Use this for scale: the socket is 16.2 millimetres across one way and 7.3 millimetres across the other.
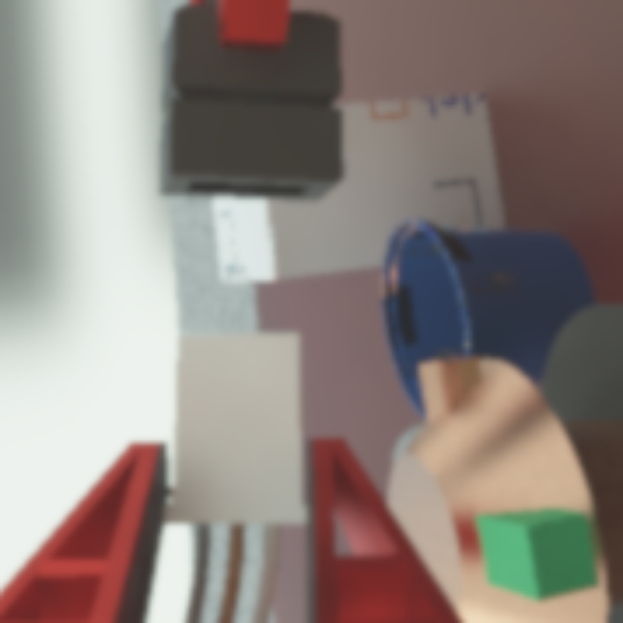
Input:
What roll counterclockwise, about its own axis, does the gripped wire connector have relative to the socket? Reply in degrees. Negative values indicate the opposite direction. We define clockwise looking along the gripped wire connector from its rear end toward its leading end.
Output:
+13

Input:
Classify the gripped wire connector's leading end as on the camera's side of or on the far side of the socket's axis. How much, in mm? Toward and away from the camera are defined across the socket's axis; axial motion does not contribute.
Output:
Hard to tell from this view: somewhere between 1.0 mm to the camera's side and 9.0 mm to the far side. I'd look again from closer, or from another side.

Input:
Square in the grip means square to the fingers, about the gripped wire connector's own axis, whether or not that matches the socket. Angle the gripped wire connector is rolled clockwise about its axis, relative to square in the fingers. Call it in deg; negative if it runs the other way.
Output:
0
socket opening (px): (248, 189)
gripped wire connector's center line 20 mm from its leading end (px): (238, 500)
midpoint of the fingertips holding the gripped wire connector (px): (237, 466)
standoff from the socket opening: 18.6 mm
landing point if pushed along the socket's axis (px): (241, 193)
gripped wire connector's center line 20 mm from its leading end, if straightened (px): (238, 500)
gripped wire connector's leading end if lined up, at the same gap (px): (247, 333)
